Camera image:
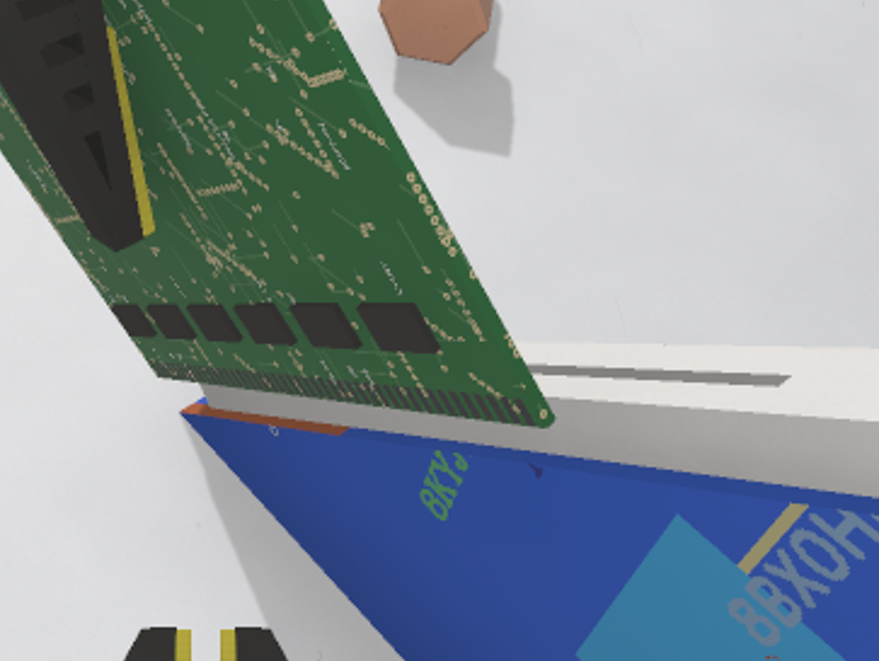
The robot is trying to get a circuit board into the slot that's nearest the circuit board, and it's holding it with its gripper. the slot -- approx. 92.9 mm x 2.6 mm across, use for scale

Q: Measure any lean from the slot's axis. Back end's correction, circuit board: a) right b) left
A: a
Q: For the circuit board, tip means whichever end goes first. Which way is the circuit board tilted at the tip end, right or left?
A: Right
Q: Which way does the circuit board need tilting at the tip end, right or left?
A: Left
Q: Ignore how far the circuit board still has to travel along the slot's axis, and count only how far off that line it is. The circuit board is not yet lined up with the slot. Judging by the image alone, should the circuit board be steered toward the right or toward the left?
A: Toward the right
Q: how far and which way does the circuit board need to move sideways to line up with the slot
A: 22.6 mm right
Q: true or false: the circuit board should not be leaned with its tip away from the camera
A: true
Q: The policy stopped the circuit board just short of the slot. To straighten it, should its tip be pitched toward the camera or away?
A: Its tip should be pitched toward the camera.
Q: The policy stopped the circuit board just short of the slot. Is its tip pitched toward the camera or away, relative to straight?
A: Its tip is pitched away from the camera.
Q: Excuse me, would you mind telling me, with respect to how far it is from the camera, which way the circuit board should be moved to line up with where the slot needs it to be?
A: Farther from the camera
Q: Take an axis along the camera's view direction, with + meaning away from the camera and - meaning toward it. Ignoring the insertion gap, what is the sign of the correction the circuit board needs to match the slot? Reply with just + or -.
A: +
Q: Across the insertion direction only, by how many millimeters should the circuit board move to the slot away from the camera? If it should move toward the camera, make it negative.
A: +4.2 mm
